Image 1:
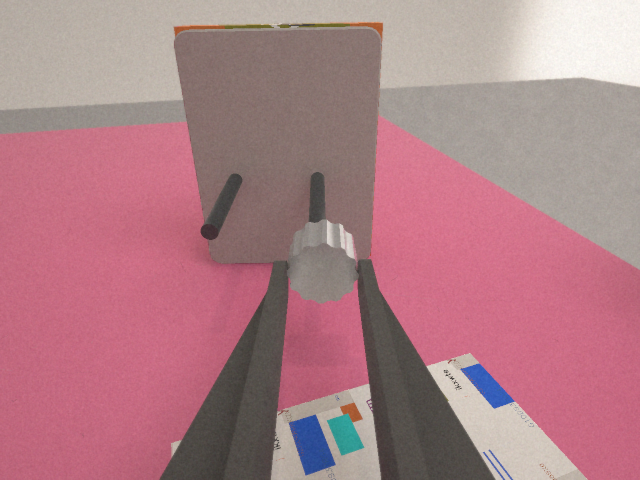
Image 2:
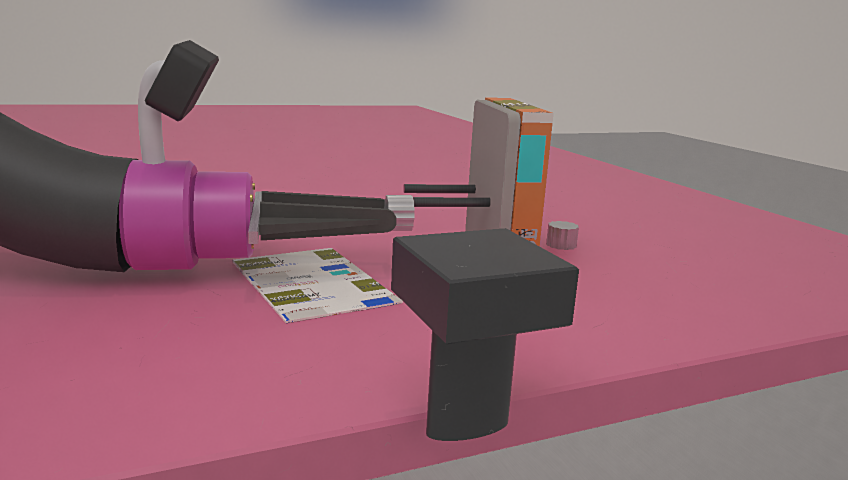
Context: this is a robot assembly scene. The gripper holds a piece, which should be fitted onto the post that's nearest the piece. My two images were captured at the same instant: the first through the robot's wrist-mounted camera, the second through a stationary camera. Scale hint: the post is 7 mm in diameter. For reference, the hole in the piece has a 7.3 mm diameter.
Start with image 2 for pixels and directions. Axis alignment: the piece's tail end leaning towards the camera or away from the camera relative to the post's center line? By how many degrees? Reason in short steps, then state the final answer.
If it were straight, the piece would be seen about 80° from end-on
It's seen about 80° from end-on
Its tail end leans 80 - 80 = 0°
Final answer: 0°
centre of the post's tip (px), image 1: (317, 230)
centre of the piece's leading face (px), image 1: (322, 248)
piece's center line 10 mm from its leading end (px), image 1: (322, 262)
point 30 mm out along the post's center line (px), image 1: (316, 273)
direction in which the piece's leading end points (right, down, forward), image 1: [0.01, -0.49, 0.87]
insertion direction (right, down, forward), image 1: [0.00, -0.49, 0.87]
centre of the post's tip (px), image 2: (413, 202)
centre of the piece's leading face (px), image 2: (411, 212)
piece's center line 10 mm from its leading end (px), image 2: (397, 212)
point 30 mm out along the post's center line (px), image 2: (371, 201)
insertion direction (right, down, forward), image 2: [0.98, -0.01, 0.19]
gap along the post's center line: 1.4 mm
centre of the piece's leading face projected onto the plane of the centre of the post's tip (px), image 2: (413, 212)
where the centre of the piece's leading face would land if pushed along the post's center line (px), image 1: (322, 247)
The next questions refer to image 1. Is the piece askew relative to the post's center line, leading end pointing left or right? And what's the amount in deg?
1° right
